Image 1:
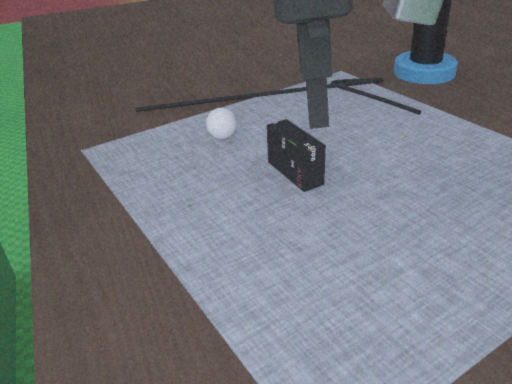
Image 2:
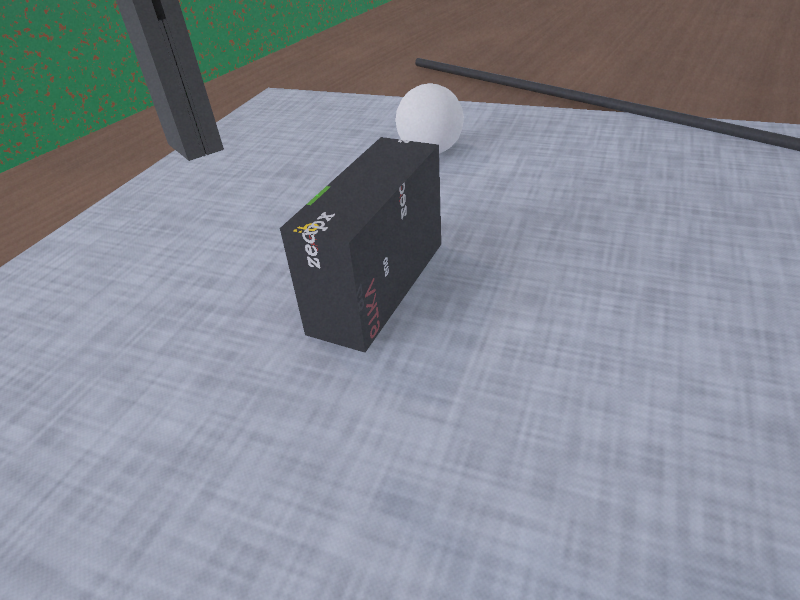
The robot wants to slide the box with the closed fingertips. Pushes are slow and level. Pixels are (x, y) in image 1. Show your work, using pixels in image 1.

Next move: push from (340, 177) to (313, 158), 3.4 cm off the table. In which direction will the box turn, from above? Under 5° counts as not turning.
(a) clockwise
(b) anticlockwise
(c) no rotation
Center of mass: (294, 154)
The line of the push goes through the center of mass.
That leaves almost no lever to turn it.
Answer: c
